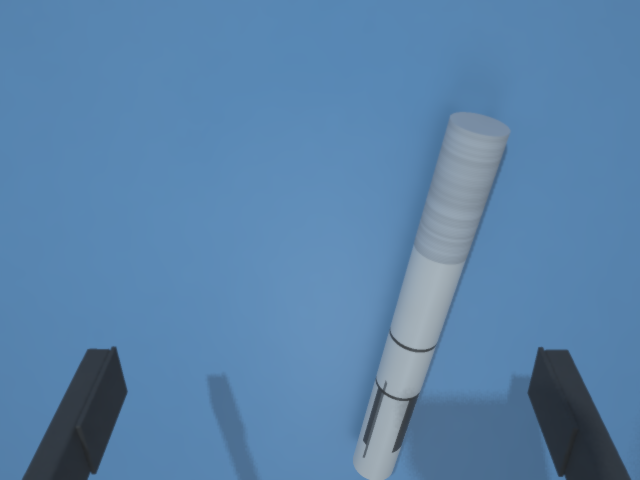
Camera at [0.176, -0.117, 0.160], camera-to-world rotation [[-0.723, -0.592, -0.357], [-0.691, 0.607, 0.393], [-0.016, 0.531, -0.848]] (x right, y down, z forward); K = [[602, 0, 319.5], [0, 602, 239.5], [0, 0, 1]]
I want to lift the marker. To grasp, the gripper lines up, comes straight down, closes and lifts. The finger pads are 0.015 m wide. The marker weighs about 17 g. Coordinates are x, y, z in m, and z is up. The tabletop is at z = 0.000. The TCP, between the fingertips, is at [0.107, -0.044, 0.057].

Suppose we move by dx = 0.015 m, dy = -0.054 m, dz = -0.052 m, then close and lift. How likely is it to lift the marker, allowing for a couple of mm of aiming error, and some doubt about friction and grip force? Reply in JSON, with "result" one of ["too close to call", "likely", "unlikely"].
{"result": "unlikely"}

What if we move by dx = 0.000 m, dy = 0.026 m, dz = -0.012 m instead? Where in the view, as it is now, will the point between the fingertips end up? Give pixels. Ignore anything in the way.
[259, 388]
